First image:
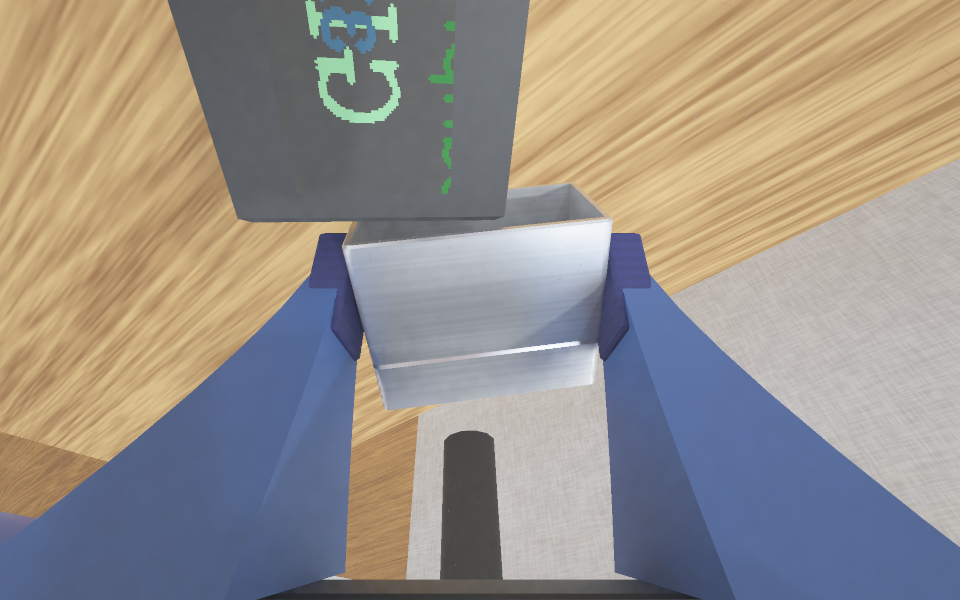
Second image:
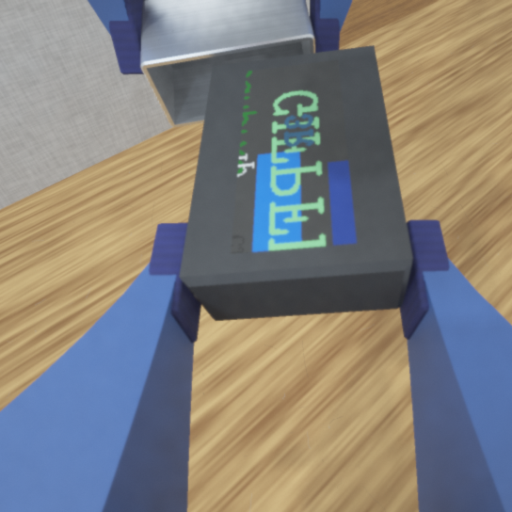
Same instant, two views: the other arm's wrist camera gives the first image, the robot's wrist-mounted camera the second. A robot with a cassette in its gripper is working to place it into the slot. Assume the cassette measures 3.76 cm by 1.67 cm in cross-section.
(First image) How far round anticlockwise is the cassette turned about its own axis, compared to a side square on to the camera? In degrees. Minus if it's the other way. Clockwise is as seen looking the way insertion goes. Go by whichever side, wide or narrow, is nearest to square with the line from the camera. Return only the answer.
-4
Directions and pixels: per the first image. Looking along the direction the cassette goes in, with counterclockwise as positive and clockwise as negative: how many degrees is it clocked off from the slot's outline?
2°
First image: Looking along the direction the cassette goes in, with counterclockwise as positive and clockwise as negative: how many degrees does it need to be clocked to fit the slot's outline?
-2°
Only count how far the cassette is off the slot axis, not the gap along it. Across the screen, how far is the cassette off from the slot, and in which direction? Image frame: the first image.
15.0 mm to the left
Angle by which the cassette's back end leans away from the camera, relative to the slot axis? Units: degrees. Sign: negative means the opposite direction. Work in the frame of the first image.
-7
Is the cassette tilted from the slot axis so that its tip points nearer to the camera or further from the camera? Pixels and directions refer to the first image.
further
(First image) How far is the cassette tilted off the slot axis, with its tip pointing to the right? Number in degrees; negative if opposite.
-7
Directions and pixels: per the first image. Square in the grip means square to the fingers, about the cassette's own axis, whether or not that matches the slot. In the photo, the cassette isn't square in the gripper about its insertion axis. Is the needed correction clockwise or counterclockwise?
Clockwise
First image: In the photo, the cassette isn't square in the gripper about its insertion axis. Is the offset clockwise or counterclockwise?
Counterclockwise
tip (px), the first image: [380, 200]
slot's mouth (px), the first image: [473, 209]
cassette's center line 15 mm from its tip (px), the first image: [371, 100]
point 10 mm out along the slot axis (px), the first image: [469, 147]
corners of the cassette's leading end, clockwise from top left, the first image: [275, 182], [480, 183], [494, 220], [252, 222]
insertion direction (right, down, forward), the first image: [0.06, 0.84, 0.53]
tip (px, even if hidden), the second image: [296, 85]
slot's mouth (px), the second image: [236, 86]
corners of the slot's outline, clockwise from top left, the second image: [146, 68], [309, 40], [313, 101], [174, 125]
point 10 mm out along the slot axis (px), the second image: [239, 115]
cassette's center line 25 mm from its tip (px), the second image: [297, 157]
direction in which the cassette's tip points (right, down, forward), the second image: [-0.02, -0.87, 0.49]
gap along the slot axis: 3.0 mm
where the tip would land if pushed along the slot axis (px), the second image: [295, 77]
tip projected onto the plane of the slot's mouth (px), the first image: [383, 218]
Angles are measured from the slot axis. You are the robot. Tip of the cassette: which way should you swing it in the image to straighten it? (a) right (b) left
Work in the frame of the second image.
b
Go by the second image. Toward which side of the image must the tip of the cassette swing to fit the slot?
Left
